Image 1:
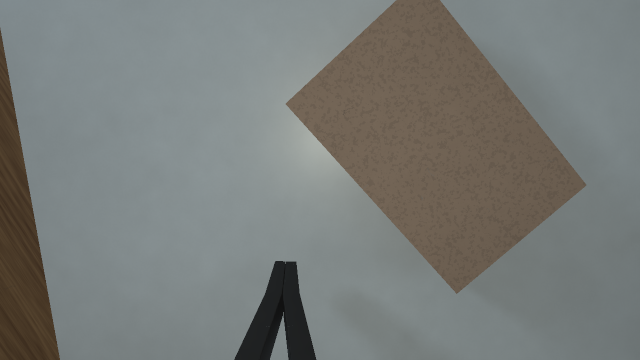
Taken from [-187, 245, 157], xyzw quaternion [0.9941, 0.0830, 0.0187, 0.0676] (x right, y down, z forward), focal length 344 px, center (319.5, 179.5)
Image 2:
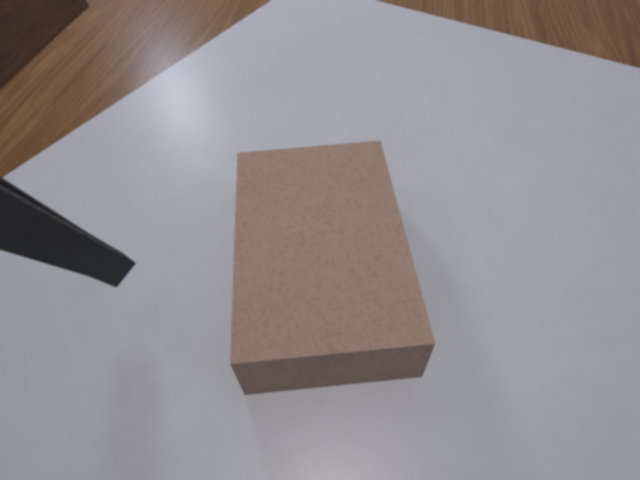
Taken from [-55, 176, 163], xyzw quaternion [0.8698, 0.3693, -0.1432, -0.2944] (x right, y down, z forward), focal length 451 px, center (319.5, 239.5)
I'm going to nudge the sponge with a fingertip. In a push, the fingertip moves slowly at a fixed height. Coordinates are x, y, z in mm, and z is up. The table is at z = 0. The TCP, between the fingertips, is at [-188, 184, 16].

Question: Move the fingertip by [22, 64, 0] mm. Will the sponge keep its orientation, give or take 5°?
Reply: No.

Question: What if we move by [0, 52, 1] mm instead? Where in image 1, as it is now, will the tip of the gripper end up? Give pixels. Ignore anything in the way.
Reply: [305, 153]

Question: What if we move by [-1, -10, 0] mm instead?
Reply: [280, 293]
